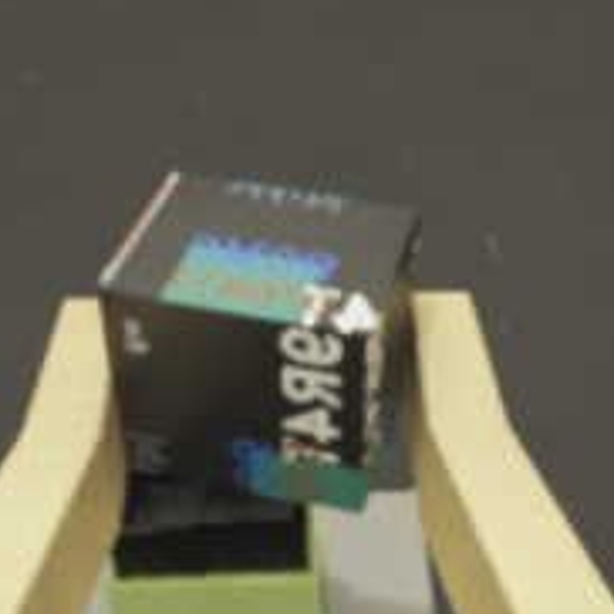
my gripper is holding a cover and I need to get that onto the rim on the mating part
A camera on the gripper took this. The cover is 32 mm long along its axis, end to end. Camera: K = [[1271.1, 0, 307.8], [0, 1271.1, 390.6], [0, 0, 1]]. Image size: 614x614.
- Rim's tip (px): (208, 475)
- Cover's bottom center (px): (269, 424)
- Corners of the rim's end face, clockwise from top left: (119, 430), (304, 421), (306, 525), (105, 534)
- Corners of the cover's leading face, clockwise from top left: (189, 345), (408, 385), (362, 516), (122, 467)
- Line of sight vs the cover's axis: 47°
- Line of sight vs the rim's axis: 45°
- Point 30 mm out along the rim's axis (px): (187, 323)
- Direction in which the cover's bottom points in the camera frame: [0.01, 0.75, 0.66]
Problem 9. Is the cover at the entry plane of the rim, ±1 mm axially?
No
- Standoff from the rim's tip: 10.5 mm
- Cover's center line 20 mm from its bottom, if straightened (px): (260, 319)
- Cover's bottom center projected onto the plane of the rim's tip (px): (274, 474)
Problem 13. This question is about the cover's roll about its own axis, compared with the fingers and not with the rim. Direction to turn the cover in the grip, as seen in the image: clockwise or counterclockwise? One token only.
counterclockwise
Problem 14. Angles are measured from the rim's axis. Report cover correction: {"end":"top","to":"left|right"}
{"end":"top","to":"left"}
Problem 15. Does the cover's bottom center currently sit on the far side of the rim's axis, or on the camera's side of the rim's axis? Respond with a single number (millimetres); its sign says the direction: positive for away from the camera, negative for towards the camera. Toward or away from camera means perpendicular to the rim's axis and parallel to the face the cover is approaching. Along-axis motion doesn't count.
-1.4
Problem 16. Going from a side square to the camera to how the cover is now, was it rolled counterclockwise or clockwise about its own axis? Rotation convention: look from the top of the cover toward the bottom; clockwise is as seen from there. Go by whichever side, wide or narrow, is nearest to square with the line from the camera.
Clockwise
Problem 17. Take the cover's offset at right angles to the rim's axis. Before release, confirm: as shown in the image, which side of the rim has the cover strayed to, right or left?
Right
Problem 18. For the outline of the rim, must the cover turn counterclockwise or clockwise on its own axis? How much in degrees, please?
17° counterclockwise
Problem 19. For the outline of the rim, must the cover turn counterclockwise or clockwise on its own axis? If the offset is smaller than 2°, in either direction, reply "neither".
Counterclockwise
